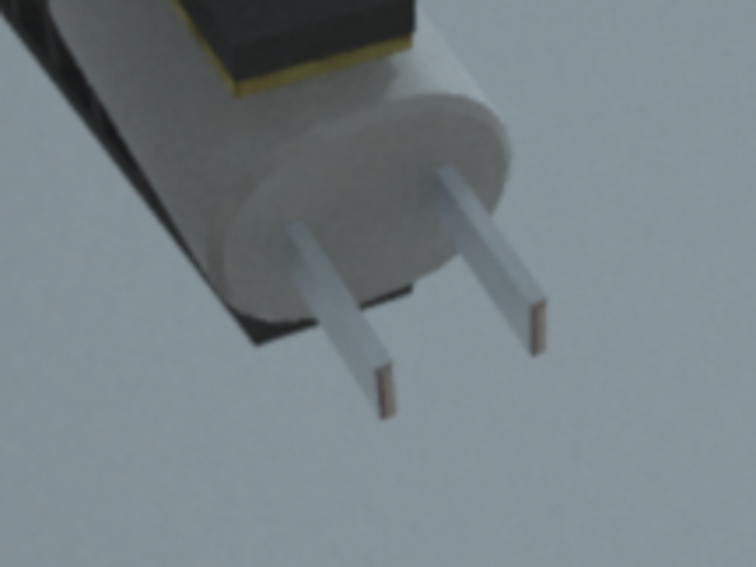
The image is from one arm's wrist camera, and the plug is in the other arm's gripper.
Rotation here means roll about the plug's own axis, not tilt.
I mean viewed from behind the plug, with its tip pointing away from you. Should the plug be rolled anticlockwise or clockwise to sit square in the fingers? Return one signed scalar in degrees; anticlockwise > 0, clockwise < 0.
4

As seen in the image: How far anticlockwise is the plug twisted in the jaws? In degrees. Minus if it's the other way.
4
